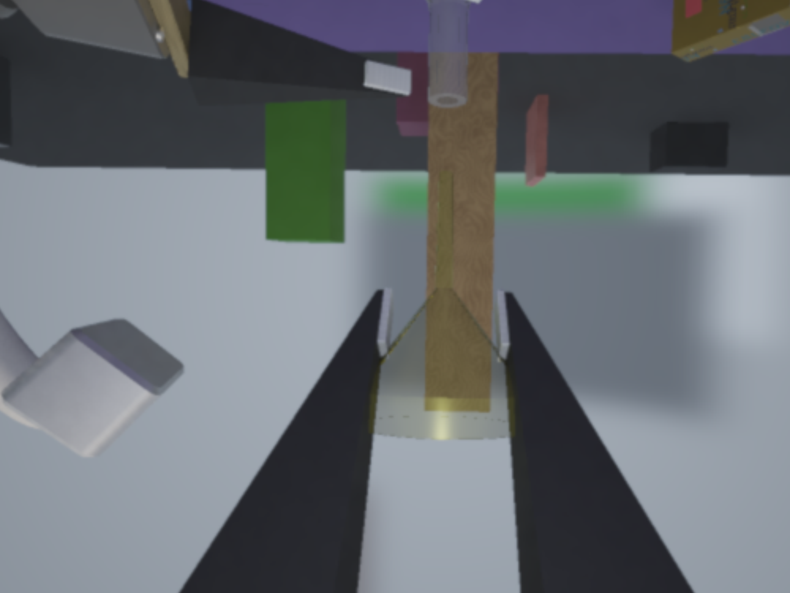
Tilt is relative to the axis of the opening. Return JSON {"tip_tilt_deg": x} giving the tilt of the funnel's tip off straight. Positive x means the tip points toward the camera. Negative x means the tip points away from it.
{"tip_tilt_deg": -14}
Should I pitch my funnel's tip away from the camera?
No.
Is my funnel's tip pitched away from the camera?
Yes.
